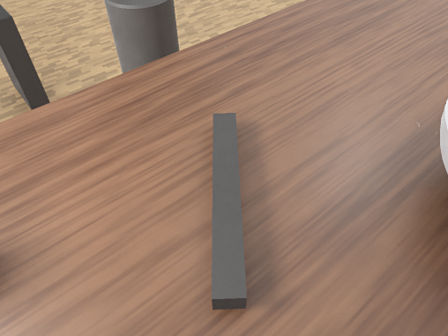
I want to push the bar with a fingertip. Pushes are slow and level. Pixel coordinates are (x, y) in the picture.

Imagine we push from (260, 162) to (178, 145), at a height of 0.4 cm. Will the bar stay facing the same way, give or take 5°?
No

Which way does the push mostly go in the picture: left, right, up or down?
left
